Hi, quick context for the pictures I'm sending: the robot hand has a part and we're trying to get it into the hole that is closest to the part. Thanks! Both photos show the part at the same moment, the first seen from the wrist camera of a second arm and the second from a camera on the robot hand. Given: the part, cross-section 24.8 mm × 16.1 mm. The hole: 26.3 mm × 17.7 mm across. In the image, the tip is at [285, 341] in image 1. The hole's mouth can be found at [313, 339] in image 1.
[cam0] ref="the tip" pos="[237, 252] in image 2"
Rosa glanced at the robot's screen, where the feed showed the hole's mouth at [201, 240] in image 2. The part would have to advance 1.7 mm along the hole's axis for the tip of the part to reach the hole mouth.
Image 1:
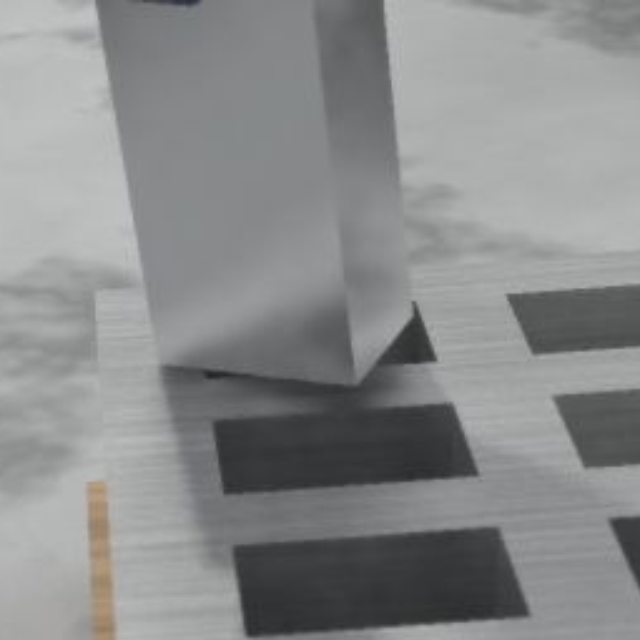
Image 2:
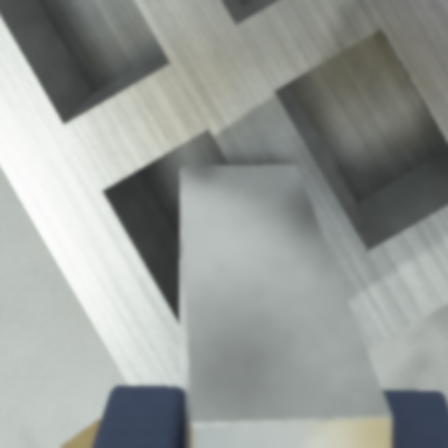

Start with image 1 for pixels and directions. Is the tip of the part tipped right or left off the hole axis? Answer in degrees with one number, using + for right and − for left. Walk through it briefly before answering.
Tip at [285, 341]
30 mm back along its center line: [252, 91]
If it were straight, that would be at [280, 81]
The difference has a component of 28.0 px left
At about 9.4 px/mm, that's 28.0 / 9.4 = 3.0 mm
Its rear end leans asin(3.0 / 30) = 6° that way, so its tip points right
So: 6
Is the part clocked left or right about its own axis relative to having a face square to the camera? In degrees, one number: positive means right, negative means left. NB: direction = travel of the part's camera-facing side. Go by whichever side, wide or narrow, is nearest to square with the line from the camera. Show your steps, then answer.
Across its tip, its midline runs from [190, 331] to [385, 351]
Square to the camera, that would run from [178, 357] to [393, 324]
So it's rolled about 29° left
So: -29
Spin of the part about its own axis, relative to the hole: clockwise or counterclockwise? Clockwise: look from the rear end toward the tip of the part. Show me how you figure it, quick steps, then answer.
Across its tip, its midline runs from [190, 331] to [385, 351]
Matched to the hole, that would run from [178, 359] to [393, 322]
So it's rolled about 31° clockwise
So: clockwise
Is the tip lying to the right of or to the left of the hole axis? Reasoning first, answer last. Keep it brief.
Tip at [285, 341], hole at [313, 339]
Gap along the axis ≈ 1.7 mm
Pushed straight in, it lands at [286, 355]
Its miss has a component of 27.7 px left
Scale that way ≈ 8.68 px/mm
Offset = 27.7 / 8.68 = 3.2 mm
So: left
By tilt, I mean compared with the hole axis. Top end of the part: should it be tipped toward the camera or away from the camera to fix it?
away
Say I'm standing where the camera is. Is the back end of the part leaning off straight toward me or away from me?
Toward
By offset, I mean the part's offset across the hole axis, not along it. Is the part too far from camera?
No
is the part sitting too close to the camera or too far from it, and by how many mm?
too close to the camera, 4.3 mm
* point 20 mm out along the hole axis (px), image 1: [310, 172]
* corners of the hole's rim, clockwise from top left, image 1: [195, 317], [415, 301], [437, 362], [205, 379]
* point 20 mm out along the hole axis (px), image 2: [189, 293]
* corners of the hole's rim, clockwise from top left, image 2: [101, 190], [208, 128], [302, 289], [194, 351]
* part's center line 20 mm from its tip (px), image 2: [248, 317]
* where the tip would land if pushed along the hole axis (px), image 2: [238, 247]
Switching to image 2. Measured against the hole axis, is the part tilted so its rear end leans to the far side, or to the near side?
far side
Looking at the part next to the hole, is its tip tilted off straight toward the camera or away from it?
Its tip is tilted off toward the camera.
